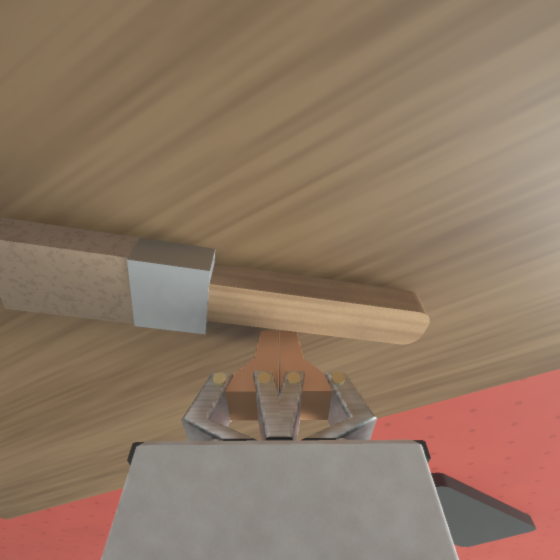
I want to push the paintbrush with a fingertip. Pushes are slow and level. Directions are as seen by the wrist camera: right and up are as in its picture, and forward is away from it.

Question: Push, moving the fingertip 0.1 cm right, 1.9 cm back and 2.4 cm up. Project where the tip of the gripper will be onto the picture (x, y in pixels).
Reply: (281, 291)

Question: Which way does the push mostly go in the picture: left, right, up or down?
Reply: up

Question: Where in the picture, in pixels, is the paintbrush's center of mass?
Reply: (205, 291)

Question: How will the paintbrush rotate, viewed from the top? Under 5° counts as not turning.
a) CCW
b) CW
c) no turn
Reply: a
